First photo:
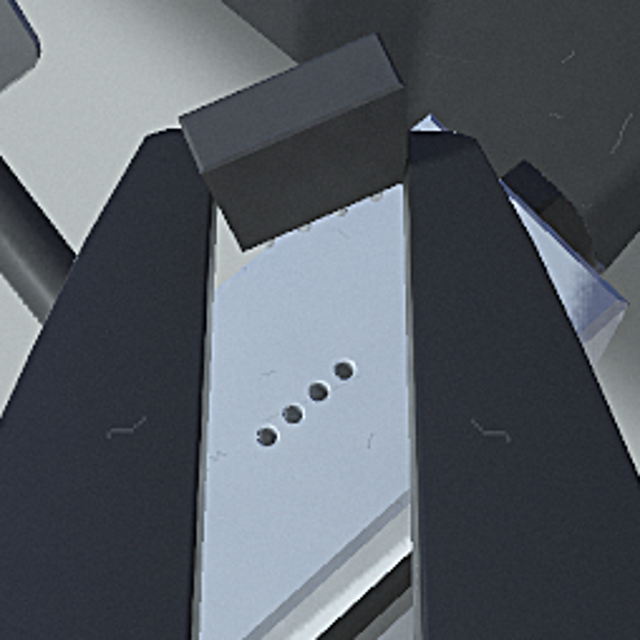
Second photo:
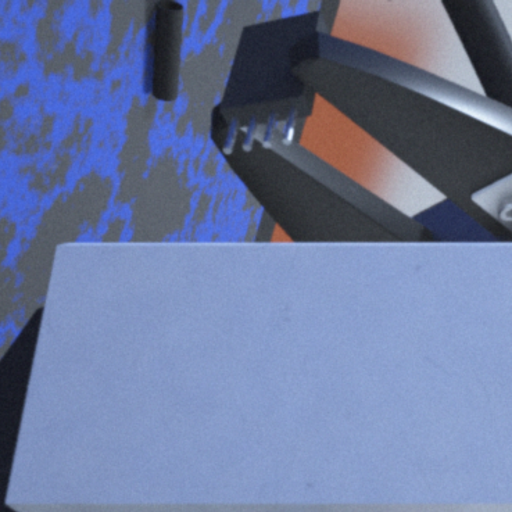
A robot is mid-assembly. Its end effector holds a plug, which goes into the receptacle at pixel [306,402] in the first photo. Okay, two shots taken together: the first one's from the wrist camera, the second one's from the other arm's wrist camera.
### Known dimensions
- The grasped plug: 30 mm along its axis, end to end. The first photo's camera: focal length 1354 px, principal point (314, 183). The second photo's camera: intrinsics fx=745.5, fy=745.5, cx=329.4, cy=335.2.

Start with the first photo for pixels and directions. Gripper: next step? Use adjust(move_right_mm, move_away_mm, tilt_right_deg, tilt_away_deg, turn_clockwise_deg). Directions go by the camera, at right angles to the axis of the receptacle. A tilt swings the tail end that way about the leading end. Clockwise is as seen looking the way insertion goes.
adjust(-3.0, -9.7, 3, 8, -18)

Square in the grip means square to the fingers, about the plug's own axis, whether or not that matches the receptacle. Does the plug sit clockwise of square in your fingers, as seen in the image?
No

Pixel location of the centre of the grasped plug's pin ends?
(321, 217)

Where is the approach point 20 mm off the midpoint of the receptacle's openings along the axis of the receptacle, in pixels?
(299, 341)

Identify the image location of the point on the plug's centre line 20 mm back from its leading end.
(302, 147)

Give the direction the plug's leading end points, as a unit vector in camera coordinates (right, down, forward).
[0.08, 0.29, 0.95]

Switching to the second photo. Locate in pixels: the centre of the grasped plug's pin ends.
(256, 146)

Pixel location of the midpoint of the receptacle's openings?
(306, 298)

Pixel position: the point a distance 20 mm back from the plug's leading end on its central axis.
(276, 64)

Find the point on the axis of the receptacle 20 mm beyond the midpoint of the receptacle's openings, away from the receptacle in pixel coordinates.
(307, 194)

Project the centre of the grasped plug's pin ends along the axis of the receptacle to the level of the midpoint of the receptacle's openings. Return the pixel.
(249, 278)

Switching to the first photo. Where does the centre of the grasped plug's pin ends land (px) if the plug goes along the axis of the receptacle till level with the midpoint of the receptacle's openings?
(327, 310)

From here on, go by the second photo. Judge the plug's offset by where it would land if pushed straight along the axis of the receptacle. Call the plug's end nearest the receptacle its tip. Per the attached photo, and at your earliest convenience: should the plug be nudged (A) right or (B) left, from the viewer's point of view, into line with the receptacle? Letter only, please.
A

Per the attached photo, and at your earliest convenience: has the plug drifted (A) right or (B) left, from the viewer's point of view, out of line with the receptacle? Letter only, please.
B
